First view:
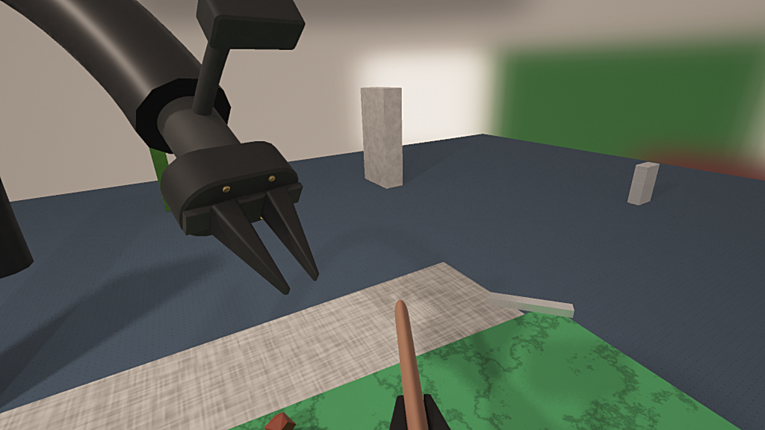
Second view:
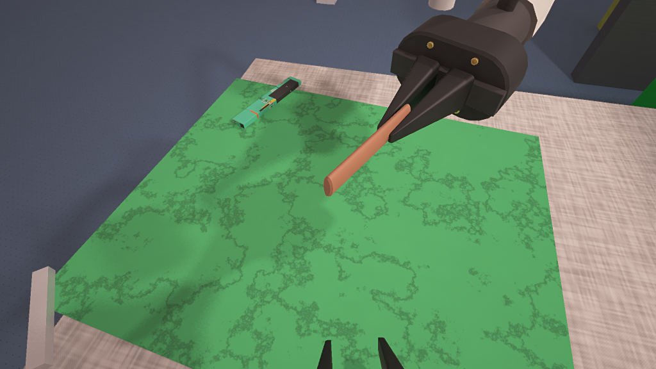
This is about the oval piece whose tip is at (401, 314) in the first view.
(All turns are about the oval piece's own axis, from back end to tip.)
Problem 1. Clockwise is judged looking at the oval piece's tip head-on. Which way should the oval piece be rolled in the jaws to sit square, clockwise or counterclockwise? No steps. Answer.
counterclockwise
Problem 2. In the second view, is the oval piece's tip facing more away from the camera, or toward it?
toward
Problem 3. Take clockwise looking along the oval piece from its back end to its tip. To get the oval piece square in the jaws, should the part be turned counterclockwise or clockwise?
clockwise
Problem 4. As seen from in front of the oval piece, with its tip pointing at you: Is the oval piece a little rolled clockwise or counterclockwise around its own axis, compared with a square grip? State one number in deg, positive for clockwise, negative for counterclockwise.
6
